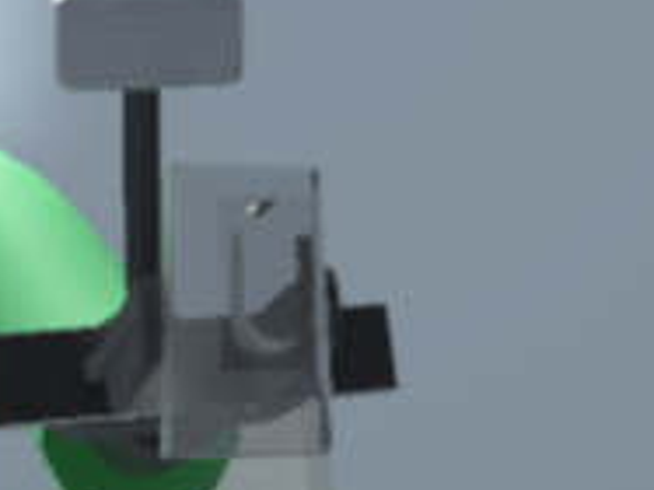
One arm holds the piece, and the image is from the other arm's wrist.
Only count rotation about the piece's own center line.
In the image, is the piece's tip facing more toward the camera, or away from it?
toward
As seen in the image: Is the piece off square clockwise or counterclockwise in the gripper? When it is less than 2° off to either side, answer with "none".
clockwise
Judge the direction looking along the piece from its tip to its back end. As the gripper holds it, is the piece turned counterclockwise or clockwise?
clockwise
